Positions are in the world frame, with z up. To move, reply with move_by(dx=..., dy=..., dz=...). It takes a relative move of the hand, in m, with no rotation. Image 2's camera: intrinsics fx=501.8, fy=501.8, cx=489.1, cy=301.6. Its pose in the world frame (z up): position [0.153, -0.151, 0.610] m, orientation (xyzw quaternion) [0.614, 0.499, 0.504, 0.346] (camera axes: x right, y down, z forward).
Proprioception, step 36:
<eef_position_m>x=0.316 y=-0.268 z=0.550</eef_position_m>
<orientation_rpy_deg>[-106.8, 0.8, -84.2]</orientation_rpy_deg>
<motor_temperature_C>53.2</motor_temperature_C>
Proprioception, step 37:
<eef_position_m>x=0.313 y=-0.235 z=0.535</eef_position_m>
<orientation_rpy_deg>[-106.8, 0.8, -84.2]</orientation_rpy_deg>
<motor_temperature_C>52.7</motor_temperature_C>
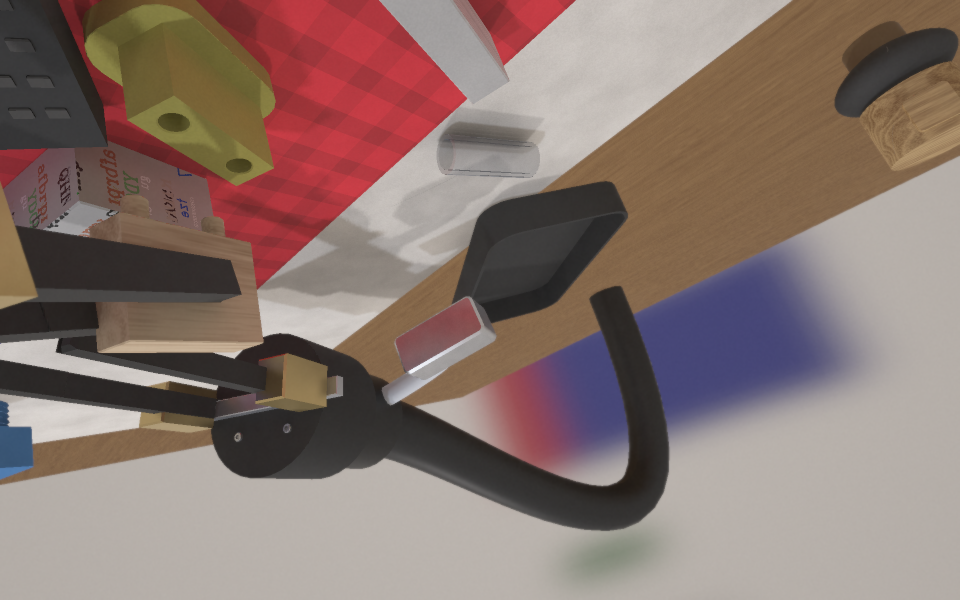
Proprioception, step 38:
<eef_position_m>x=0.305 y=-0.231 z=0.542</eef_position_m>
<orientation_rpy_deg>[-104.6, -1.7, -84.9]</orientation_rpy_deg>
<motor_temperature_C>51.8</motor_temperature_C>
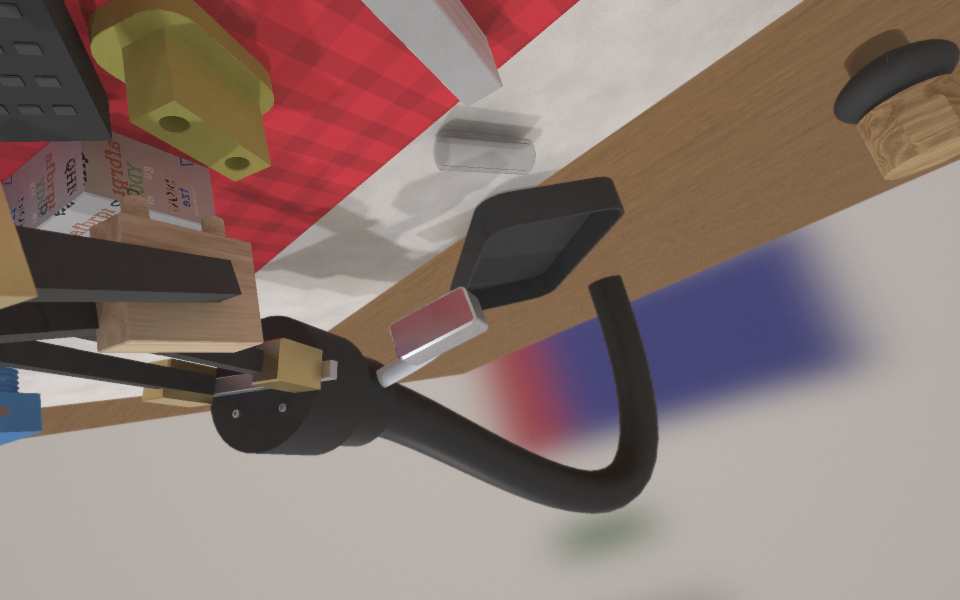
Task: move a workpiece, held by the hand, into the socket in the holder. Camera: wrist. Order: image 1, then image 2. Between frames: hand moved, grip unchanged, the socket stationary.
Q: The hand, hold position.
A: move_by(dx=0.000, dy=0.000, dz=0.000)
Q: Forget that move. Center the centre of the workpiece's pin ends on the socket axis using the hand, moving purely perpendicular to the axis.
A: move_by(dx=-0.005, dy=0.015, dz=0.000)
